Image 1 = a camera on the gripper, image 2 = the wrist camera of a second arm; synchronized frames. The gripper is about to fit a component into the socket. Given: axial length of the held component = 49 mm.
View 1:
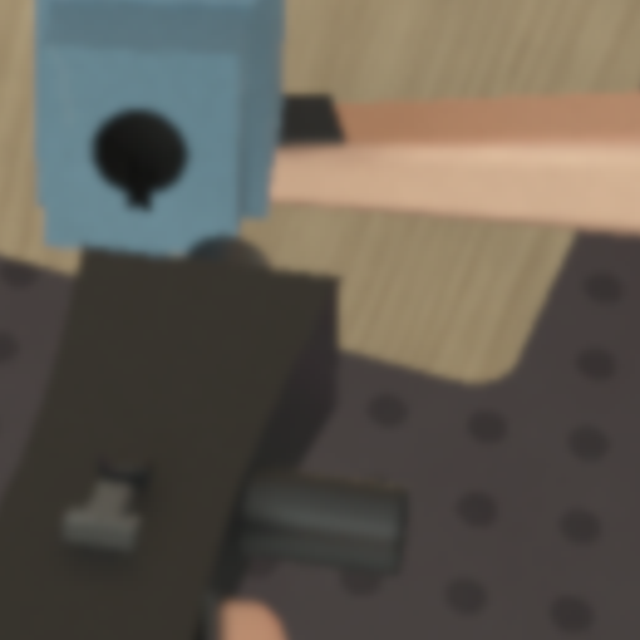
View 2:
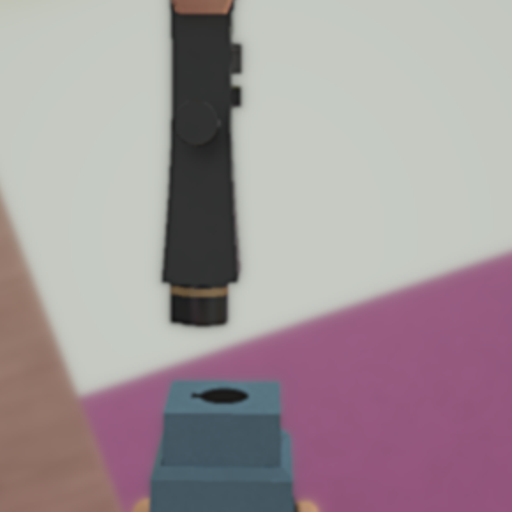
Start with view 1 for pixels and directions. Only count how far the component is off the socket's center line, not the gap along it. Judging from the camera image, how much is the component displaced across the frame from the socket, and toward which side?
6.5 mm toward the right
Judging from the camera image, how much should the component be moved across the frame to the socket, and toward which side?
6.5 mm toward the left
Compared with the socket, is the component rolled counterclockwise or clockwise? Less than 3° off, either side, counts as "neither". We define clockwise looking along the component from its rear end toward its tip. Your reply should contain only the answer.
neither
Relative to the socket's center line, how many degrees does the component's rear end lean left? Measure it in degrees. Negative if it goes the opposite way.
7
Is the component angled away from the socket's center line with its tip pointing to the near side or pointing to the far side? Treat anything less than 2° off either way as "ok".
ok
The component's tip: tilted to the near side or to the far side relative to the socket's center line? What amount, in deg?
Near side, 1°
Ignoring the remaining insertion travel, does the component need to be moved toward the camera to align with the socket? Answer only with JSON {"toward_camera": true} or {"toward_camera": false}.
{"toward_camera": true}
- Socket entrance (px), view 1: [139, 152]
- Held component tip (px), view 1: [228, 277]
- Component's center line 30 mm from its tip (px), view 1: [105, 583]
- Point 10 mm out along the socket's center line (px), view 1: [121, 233]
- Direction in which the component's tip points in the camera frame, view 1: [0.26, -0.36, 0.90]
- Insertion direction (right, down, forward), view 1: [0.13, -0.36, 0.92]
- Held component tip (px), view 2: [203, 324]
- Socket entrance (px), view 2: [223, 395]
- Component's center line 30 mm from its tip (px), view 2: [203, 57]
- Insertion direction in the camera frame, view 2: [0.00, 0.98, 0.19]
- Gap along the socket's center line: 10.7 mm
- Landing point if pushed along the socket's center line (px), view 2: [203, 414]
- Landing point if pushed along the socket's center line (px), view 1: [242, 188]
